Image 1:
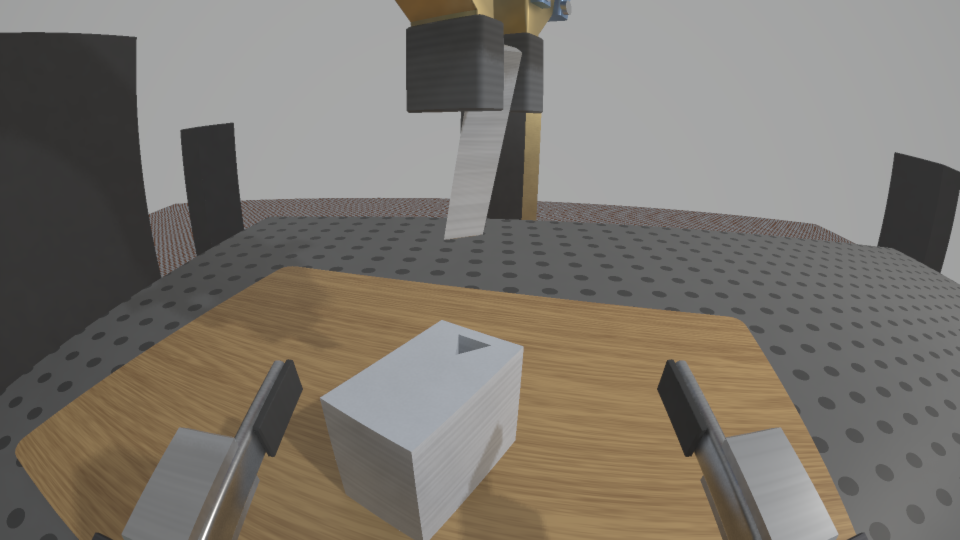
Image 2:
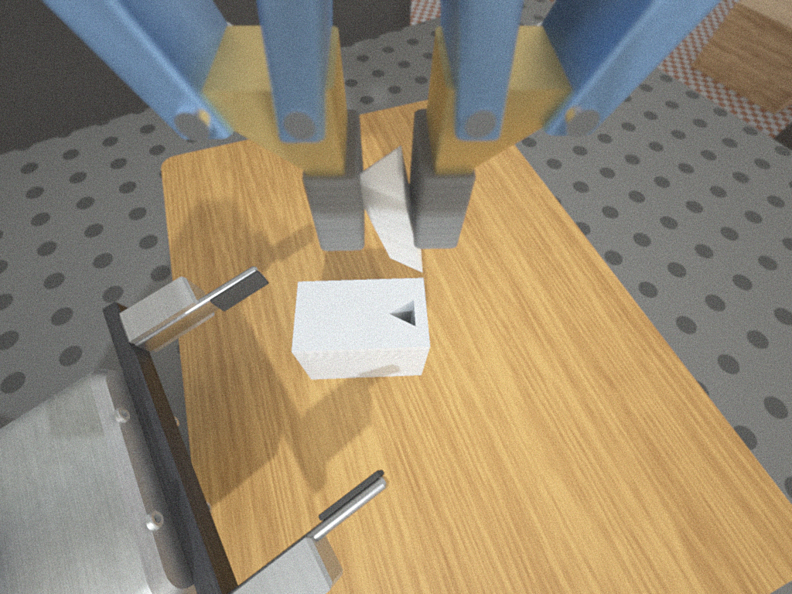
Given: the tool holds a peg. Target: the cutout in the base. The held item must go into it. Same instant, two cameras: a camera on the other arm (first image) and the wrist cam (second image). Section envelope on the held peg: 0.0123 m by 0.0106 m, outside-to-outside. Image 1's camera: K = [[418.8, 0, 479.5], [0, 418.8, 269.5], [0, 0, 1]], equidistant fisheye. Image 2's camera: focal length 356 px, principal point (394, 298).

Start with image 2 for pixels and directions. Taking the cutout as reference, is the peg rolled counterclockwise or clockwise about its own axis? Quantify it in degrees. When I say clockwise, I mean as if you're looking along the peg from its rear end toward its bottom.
clockwise, 1°
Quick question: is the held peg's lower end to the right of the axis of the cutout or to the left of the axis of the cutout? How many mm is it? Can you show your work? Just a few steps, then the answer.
Bottom at (411, 256), cutout at (406, 313)
Gap along the axis ≈ 36.7 mm
Pushed straight in, it lands at (406, 304)
Its miss has a component of 1.1 px left
Scale that way ≈ 2.32 px/mm
Offset = 1.1 / 2.32 = 0.5 mm
Answer: left, 0.5 mm
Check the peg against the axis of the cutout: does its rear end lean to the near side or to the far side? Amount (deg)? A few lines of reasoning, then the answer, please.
Bottom at (411, 256)
50 mm back along its center line: (388, 185)
If it were straight, that would be at (424, 126)
The difference has a component of 51.3 px to the near side
At about 3.29 px/mm, that's 51.3 / 3.29 = 15.6 mm
Its rear end leans asin(15.6 / 50) = 18° that way, so its bottom points to the far side
Answer: near side, 18°
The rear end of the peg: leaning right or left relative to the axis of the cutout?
left
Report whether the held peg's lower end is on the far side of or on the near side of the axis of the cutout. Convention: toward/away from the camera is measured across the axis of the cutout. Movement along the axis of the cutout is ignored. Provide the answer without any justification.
far side
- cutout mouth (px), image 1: (468, 344)
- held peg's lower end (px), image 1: (458, 232)
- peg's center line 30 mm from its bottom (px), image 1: (475, 136)
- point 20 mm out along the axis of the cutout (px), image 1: (469, 287)
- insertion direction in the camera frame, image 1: [-0.02, 0.93, 0.36]
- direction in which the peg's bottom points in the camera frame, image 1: [-0.17, 0.77, 0.62]
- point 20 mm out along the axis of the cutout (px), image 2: (408, 290)
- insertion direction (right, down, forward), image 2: [-0.02, 0.47, 0.88]
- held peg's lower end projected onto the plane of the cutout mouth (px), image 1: (458, 340)
